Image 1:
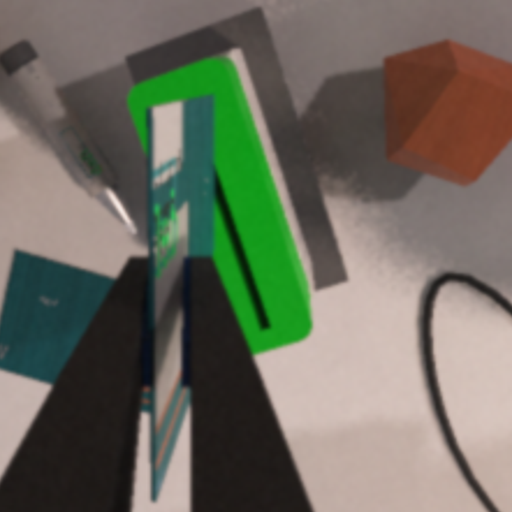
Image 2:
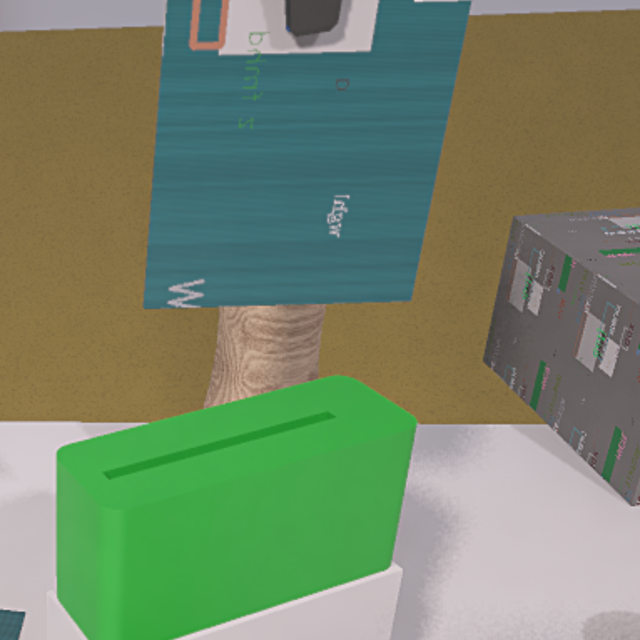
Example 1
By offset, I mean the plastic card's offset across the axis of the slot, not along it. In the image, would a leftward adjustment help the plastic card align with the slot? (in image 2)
Yes
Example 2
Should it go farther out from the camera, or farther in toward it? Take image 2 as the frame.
Farther in toward the camera, 5.5 mm.
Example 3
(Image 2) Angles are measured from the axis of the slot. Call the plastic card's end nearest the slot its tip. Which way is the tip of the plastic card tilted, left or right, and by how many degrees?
Left, 2 degrees
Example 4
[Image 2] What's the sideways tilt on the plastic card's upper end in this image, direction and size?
Right, 2°
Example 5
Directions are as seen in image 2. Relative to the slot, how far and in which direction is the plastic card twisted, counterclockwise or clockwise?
It's twisted 19° clockwise.
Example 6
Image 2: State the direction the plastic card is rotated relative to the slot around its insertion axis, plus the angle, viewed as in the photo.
clockwise, 19°
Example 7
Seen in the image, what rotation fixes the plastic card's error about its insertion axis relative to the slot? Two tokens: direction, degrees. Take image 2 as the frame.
anticlockwise 19
